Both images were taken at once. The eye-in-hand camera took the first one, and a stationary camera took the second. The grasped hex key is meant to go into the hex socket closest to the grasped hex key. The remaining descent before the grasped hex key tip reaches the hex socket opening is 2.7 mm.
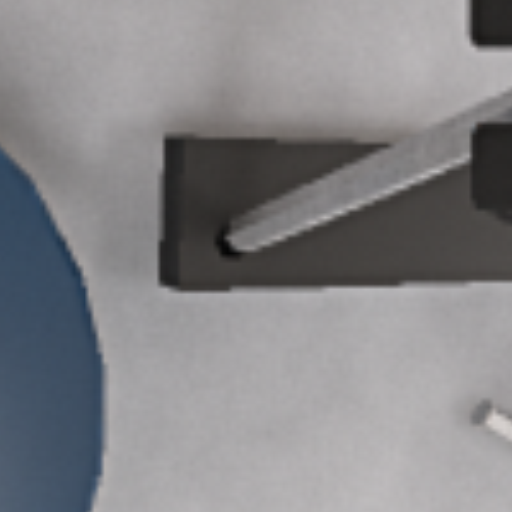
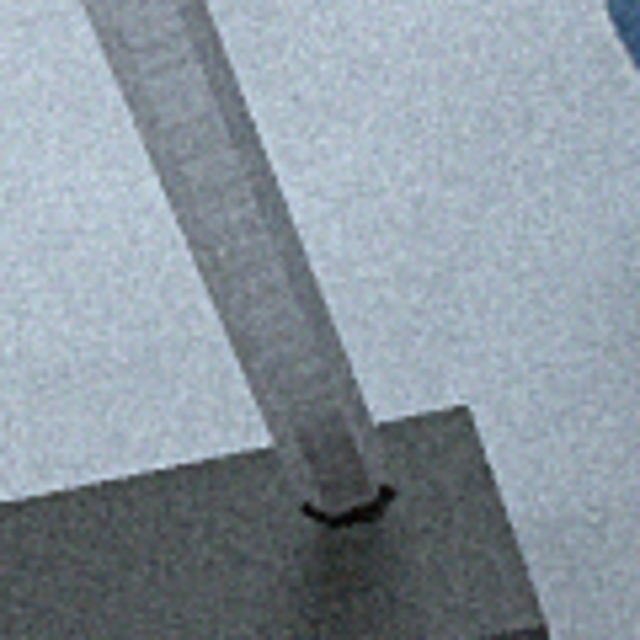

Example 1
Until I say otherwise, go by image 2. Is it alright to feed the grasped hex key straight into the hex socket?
Not yet. Swing the grasped hex key's rear end 8 deg to the right and 20 deg away from the viewer, pivoting on its tip. Roll it 4 deg clockwise, as seen from its rear end. Move the grasped hex key 1.3 mm away from the viewer. Then slide it straight in.
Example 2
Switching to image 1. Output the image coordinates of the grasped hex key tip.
[240, 236]
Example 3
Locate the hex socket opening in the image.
[232, 241]
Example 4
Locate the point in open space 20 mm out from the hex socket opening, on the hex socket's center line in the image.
[285, 255]
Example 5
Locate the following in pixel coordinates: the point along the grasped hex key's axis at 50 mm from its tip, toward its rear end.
[440, 147]
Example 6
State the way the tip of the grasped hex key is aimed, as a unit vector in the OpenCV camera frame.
[-0.45, 0.30, 0.84]
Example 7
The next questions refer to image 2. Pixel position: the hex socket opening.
[348, 501]
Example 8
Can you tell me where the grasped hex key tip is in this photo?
[342, 477]
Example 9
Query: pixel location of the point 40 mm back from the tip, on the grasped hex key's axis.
[180, 88]
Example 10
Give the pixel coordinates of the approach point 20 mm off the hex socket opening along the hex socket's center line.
[303, 239]
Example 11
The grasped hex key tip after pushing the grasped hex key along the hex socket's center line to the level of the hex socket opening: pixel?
[348, 512]
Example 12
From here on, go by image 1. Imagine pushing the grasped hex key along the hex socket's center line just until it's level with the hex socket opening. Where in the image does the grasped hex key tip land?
[233, 234]
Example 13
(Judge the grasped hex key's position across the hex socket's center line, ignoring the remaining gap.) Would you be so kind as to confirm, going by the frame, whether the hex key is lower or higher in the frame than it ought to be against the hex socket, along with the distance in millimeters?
Higher, 1.3 mm
